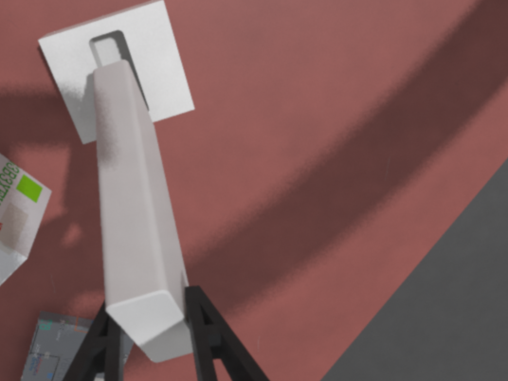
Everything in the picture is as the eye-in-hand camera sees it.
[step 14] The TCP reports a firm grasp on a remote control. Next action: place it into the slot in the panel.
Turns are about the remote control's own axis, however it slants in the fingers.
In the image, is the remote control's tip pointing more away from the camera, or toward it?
away

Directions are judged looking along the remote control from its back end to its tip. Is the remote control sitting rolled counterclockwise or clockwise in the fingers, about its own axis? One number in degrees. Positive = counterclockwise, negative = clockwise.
15

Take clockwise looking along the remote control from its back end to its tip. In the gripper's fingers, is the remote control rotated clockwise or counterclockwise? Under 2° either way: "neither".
counterclockwise

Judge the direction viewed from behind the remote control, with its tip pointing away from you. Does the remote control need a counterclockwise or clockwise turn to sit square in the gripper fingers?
clockwise
